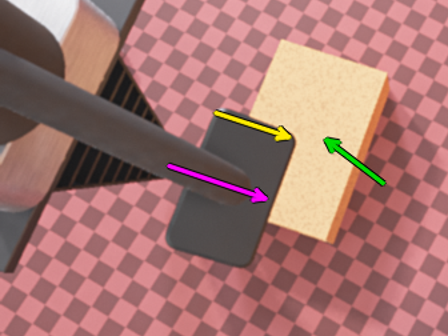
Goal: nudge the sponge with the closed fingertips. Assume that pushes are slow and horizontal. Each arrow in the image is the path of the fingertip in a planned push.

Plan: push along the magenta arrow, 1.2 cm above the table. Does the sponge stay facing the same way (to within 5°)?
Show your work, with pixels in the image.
The push goes from (169, 166) to (264, 198).
In the image, it goes mostly right.
The center of mass is at (307, 141).
The push's line passes below the center of mass.
Pushing right, below the center of mass, turns it counterclockwise.
Answer: No.
